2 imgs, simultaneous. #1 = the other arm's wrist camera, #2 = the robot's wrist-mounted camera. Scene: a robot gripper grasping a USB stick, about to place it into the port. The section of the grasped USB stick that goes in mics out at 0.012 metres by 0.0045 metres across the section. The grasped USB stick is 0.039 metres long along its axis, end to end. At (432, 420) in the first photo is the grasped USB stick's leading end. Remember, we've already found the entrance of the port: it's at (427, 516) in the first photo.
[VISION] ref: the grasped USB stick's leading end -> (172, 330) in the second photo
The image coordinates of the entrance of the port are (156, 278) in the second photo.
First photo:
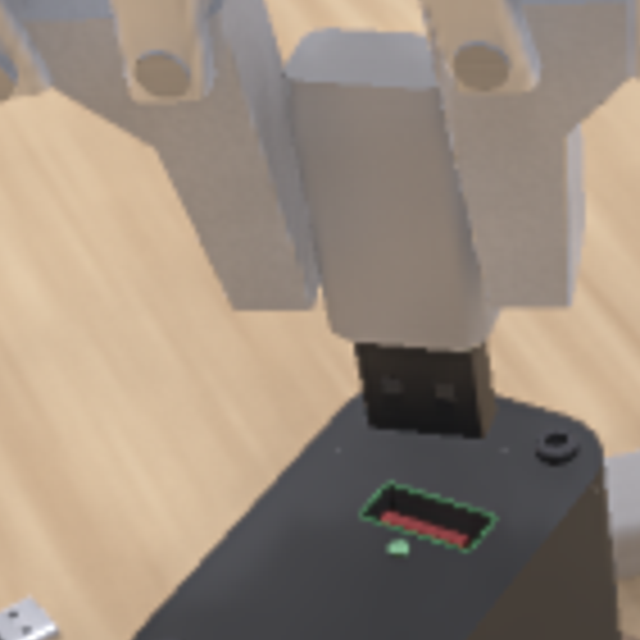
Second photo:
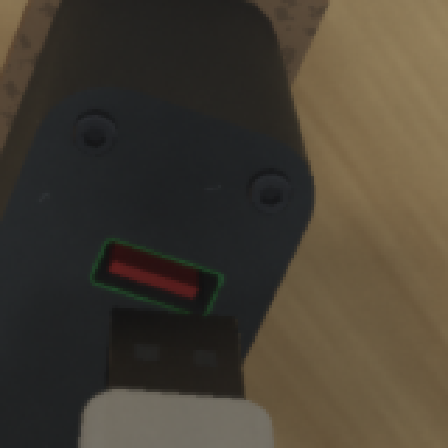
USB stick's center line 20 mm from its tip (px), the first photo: (404, 247)
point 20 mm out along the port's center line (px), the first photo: (400, 353)
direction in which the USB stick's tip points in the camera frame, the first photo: [0.09, 0.66, 0.75]
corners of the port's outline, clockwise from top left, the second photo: (108, 239), (222, 275), (203, 316), (91, 280)
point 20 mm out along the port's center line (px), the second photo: (157, 436)
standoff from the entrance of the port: 10 mm
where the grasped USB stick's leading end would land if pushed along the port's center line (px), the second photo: (170, 258)
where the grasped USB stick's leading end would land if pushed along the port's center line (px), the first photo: (445, 501)
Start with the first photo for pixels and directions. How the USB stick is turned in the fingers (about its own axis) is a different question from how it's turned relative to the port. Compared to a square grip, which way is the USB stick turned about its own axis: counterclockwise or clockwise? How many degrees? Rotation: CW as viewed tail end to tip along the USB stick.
7 degrees clockwise
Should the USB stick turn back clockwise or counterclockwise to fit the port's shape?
clockwise
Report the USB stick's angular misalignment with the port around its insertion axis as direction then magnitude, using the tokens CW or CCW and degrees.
CCW 14
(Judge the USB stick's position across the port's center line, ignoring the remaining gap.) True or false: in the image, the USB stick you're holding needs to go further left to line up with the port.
True
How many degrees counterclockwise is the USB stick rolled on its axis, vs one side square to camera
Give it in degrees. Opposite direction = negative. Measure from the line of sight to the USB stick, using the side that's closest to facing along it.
-23
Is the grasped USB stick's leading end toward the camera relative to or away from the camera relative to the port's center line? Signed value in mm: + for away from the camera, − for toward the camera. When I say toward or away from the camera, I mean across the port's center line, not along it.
2
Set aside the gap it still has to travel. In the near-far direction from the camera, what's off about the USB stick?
It's too far from the camera.
